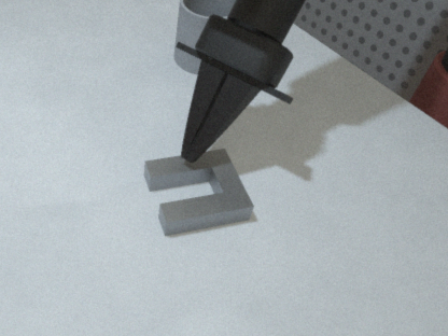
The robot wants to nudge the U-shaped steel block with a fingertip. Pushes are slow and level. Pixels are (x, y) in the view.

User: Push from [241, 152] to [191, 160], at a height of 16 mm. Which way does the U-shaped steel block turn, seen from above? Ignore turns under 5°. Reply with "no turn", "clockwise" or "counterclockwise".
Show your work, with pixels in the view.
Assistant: In the view, it goes mostly left.
The center of mass is at [201, 189].
The push's line passes above the center of mass.
Pushing left, above the center of mass, turns it counterclockwise.
Answer: counterclockwise
